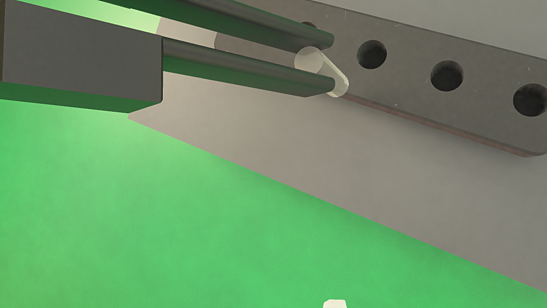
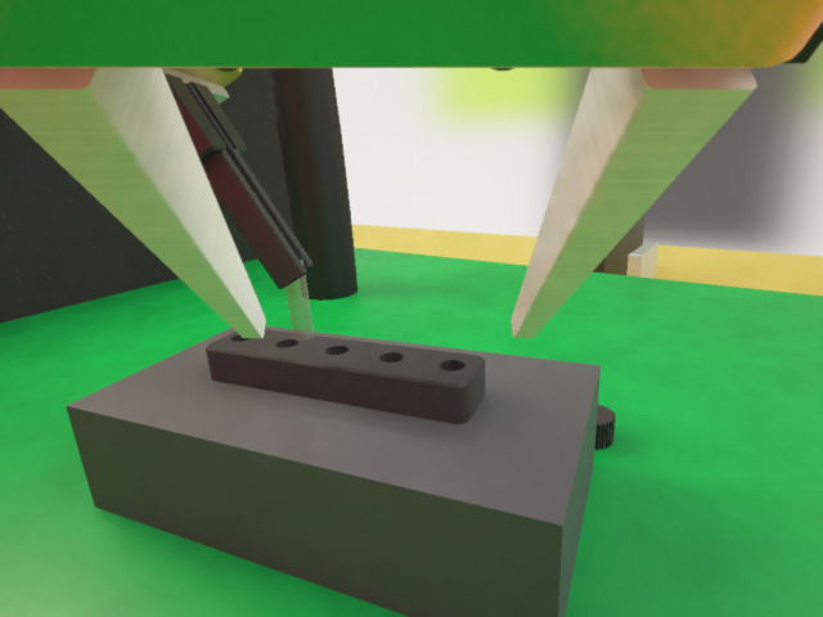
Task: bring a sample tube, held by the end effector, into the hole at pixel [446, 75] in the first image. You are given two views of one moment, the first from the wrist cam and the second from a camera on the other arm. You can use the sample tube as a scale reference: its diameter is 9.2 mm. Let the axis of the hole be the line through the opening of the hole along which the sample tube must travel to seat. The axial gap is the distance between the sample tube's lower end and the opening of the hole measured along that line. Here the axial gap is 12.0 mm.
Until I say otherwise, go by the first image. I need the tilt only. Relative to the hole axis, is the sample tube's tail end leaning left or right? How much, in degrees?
3° left

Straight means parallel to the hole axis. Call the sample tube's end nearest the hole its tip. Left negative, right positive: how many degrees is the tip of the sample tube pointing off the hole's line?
3°

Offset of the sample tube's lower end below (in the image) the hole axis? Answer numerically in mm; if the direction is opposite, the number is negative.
3

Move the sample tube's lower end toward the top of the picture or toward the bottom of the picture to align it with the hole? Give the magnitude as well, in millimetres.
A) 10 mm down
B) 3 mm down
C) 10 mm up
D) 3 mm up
D

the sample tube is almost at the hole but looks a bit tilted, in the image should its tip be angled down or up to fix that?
its tip should be angled up.
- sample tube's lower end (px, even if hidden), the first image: (337, 85)
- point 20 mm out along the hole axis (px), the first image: (448, 62)
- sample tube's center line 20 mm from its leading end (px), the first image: (322, 72)
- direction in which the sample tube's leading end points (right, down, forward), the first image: [0.39, 0.07, 0.92]
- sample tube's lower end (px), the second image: (304, 337)
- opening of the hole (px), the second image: (391, 357)
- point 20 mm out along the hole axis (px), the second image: (389, 316)
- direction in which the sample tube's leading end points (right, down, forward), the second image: [0.10, 0.95, 0.29]
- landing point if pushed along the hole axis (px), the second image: (307, 362)
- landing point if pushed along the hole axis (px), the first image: (343, 91)

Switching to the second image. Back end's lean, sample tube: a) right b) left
b
